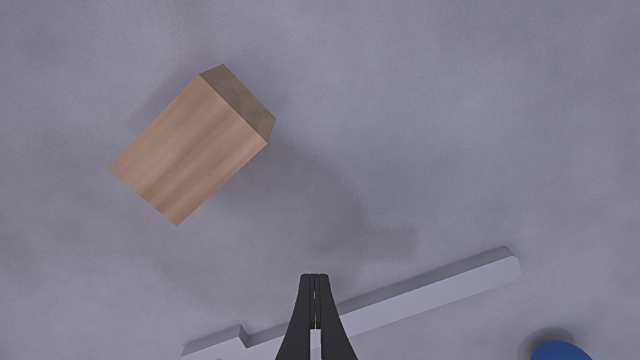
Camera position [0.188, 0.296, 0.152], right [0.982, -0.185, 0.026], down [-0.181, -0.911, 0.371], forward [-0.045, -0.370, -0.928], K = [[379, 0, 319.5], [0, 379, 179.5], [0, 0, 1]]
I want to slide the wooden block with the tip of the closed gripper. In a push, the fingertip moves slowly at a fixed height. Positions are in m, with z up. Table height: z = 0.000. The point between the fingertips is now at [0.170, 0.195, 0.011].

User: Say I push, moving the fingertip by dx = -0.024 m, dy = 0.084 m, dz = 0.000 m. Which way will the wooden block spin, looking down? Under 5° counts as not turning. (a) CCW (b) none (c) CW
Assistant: a

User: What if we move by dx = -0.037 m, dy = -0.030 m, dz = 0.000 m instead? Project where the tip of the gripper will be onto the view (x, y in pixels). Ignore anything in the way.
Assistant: [250, 341]

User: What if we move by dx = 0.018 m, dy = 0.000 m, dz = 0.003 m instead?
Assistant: [353, 274]
